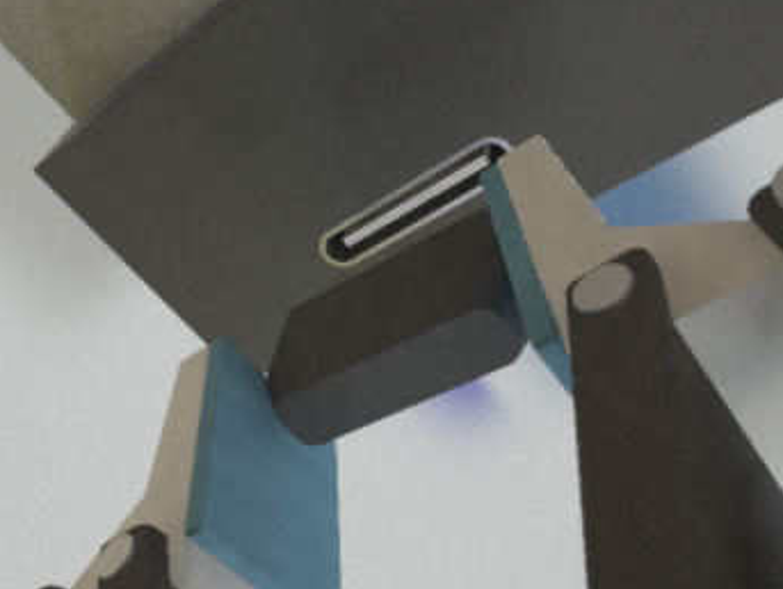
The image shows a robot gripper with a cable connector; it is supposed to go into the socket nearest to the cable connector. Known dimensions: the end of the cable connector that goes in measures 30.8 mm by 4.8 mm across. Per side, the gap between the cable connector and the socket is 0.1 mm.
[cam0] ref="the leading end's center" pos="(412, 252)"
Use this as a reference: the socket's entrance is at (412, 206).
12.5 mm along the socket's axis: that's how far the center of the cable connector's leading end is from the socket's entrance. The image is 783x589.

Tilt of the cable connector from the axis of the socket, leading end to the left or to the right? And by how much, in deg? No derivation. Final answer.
0°
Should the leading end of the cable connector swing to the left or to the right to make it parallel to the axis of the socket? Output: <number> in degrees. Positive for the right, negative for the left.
0
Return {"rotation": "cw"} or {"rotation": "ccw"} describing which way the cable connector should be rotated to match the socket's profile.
{"rotation": "ccw"}
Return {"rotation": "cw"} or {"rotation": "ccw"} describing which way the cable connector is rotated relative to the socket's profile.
{"rotation": "cw"}
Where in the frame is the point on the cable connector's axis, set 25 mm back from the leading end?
(392, 374)
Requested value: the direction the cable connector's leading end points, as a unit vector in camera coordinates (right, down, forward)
[0.17, -0.61, 0.77]
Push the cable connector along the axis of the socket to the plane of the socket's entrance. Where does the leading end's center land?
(420, 205)
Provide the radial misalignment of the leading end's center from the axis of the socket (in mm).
1.2 mm
